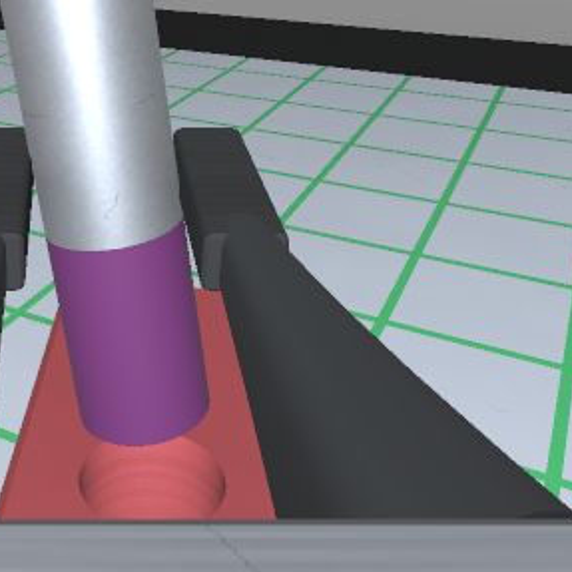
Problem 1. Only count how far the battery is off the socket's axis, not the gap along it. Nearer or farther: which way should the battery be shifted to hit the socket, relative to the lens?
Nearer
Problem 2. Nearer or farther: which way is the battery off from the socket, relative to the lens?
Farther
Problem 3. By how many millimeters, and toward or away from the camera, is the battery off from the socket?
4 mm away from the camera.
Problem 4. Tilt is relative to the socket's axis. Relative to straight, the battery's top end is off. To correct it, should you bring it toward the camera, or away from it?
toward
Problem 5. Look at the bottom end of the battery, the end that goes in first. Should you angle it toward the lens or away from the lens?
away
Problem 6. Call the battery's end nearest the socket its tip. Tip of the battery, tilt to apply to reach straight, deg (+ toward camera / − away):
-3°
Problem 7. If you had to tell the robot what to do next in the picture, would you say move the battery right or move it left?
I'd say move it right.
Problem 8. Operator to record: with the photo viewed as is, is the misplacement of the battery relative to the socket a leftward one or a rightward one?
Leftward
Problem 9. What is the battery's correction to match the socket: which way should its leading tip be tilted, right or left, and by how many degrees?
Left, 8 degrees
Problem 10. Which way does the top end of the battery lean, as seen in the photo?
Left
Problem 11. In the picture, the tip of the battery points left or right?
right
